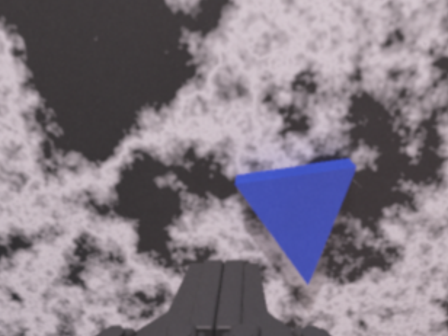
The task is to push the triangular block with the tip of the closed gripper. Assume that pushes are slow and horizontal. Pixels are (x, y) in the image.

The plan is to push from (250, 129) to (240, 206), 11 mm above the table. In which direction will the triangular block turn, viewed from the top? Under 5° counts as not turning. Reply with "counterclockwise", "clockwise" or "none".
counterclockwise
